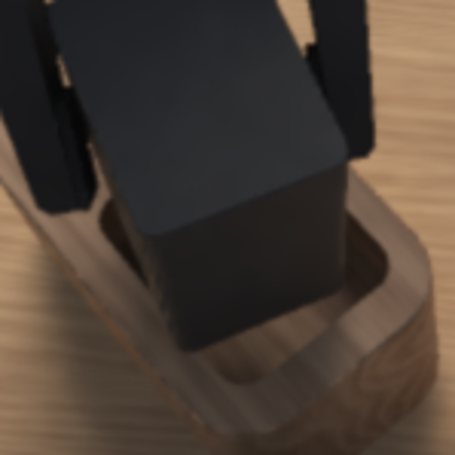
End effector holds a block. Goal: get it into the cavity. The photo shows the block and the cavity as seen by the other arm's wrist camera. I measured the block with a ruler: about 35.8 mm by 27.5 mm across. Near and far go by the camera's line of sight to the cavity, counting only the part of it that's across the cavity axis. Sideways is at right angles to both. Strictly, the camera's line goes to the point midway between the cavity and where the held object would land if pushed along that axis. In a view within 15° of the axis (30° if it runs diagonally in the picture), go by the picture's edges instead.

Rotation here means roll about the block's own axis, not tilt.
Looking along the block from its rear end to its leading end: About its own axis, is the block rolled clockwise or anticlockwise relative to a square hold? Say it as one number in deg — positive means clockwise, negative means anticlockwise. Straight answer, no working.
-14
